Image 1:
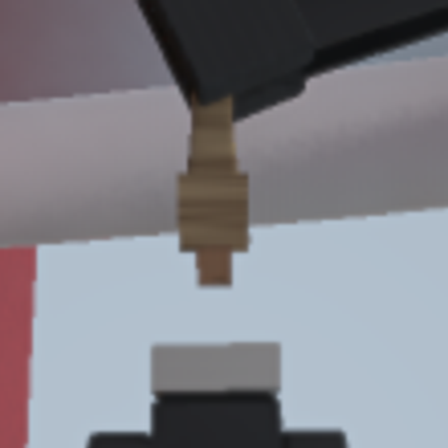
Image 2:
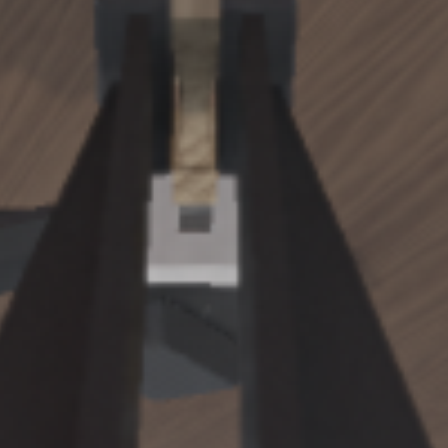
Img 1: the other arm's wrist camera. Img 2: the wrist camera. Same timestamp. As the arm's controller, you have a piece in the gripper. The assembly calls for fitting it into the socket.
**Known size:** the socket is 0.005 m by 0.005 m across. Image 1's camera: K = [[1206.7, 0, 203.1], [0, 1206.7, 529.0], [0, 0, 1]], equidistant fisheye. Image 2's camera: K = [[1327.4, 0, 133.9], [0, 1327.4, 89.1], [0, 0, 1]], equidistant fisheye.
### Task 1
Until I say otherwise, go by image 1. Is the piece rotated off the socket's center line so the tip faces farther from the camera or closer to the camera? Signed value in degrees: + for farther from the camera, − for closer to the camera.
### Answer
0.2
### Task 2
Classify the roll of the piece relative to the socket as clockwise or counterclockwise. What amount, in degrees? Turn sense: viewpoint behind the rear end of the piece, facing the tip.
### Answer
Unclear from this view: somewhere between 8.0 degrees clockwise and 26.0 degrees counterclockwise. I'd look again from closer, or from another side.
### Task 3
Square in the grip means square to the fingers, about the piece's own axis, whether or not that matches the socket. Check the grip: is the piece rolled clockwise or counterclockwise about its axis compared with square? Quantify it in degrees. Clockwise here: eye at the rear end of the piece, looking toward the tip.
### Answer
Can't tell exactly from this view: probably between 18.0 degrees clockwise and 15.0 degrees counterclockwise. A closer look or another angle would help.
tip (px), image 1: [214, 285]
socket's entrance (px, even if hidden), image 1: [215, 350]
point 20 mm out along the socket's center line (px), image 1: [213, 203]
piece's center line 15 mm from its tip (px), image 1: [212, 176]
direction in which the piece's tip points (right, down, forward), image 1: [0.01, 1.00, 0.04]
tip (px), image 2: [195, 189]
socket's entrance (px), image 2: [195, 216]
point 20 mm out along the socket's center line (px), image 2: [196, 152]
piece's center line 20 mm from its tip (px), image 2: [195, 120]
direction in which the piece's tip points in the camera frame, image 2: [0.04, 0.51, 0.86]
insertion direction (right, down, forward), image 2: [0.03, 0.51, 0.86]
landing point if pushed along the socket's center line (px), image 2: [194, 216]
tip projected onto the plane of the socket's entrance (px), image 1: [215, 349]
